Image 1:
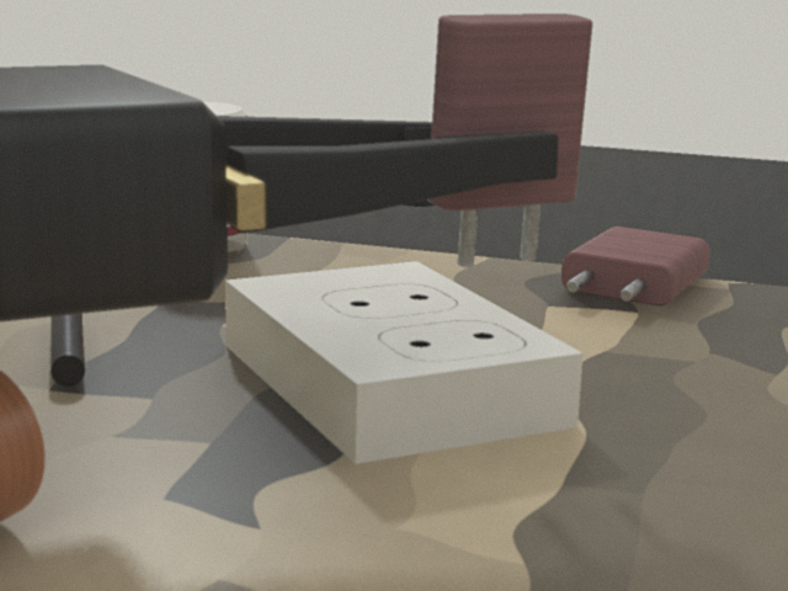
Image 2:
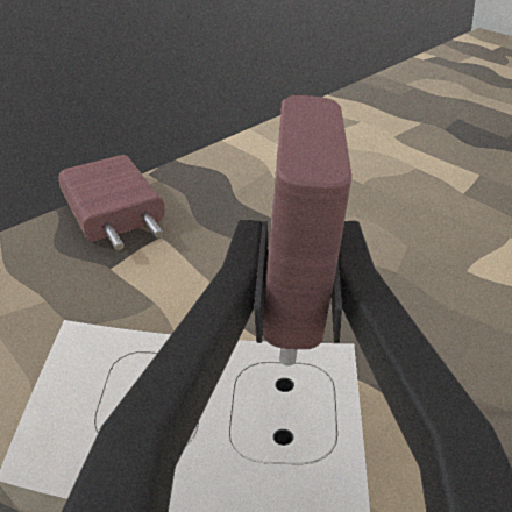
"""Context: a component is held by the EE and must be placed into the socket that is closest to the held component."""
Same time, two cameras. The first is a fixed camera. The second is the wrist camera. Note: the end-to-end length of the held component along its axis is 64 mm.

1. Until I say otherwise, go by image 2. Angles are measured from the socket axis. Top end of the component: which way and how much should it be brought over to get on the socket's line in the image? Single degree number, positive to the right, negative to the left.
-3°
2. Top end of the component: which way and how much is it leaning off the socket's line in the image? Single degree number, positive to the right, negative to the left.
3°
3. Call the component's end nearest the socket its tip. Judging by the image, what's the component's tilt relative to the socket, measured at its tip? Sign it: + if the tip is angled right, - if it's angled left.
-3°
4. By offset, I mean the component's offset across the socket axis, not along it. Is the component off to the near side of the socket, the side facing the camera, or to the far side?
far
